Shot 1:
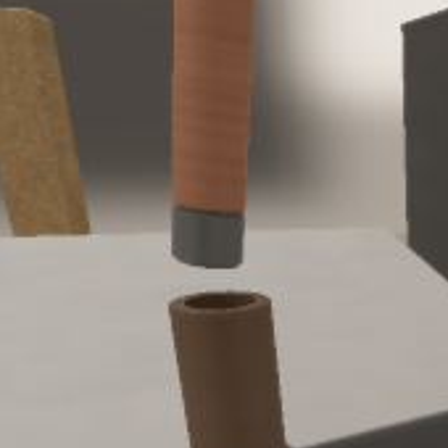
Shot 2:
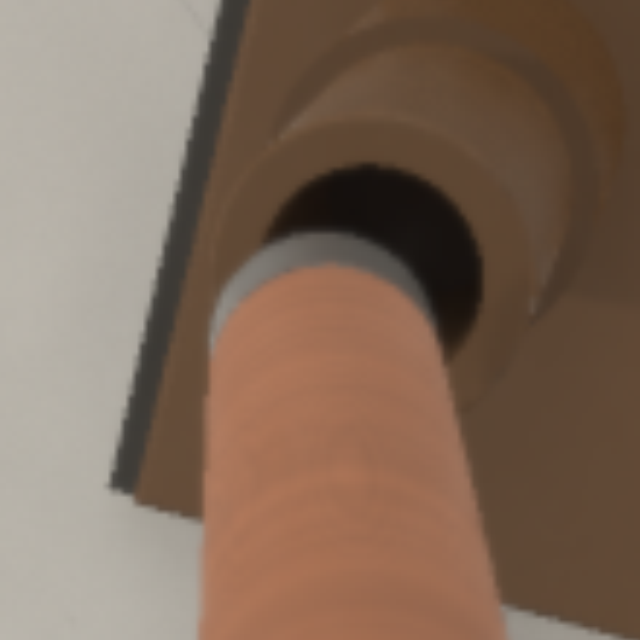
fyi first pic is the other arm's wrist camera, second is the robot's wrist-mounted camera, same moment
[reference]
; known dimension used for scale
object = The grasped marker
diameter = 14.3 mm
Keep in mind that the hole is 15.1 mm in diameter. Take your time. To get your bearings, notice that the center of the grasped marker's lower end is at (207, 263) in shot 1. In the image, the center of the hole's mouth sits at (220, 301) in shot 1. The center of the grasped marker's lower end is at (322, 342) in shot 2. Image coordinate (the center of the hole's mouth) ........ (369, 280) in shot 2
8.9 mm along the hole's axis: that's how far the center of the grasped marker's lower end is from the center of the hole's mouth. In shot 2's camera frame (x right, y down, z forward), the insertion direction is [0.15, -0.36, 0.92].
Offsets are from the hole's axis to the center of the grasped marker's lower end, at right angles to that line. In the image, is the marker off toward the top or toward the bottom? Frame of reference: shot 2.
Bottom
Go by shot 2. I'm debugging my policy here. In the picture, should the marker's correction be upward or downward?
Upward
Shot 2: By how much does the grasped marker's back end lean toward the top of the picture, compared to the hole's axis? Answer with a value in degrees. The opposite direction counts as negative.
-1
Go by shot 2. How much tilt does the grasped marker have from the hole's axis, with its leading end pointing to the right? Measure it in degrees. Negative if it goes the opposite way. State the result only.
-9
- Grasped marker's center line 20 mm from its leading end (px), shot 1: (210, 163)
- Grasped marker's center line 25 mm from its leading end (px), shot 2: (331, 436)
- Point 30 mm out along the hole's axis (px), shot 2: (308, 372)
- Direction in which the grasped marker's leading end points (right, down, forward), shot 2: [0.00, -0.39, 0.92]
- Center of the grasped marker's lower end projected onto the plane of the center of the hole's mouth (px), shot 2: (339, 316)
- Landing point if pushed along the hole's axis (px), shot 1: (213, 304)
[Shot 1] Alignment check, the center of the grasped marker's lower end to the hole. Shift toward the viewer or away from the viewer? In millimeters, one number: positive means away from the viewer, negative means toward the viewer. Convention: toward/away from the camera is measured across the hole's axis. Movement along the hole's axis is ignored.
2.7
